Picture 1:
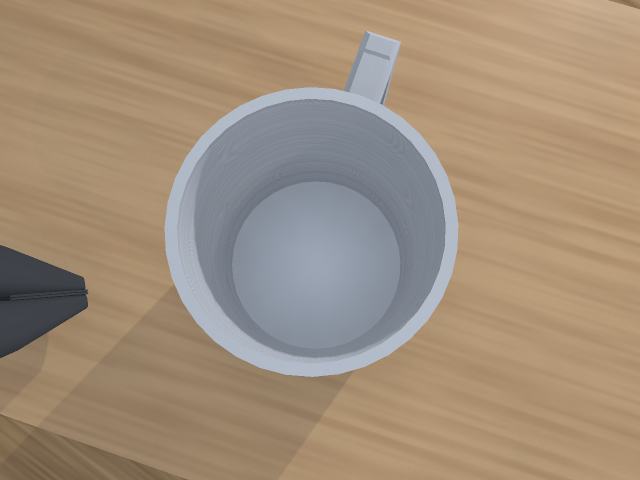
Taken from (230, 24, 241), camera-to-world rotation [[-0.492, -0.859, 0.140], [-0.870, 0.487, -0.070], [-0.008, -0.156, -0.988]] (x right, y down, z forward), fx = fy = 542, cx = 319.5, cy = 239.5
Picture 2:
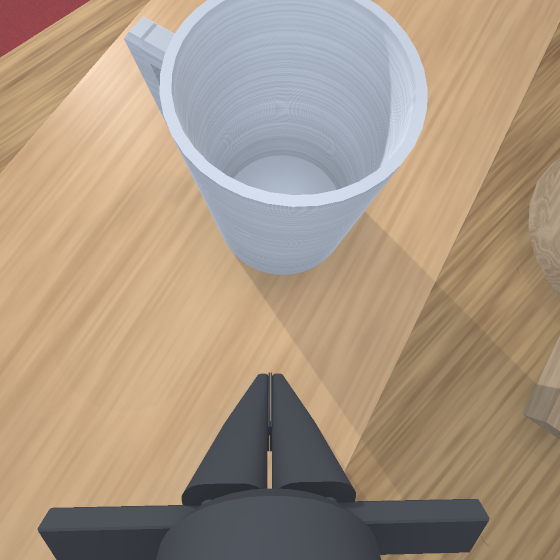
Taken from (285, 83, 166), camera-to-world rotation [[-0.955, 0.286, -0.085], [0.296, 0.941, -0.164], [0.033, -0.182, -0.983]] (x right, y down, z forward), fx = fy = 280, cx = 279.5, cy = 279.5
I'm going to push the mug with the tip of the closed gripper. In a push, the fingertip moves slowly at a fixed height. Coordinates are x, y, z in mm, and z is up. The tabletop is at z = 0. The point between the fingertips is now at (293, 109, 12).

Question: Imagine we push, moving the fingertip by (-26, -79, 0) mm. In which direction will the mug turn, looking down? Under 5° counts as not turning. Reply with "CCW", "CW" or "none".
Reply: none

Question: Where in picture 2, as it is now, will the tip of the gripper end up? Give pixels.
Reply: (273, 232)

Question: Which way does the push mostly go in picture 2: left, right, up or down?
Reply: up

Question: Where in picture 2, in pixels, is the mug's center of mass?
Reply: (275, 171)
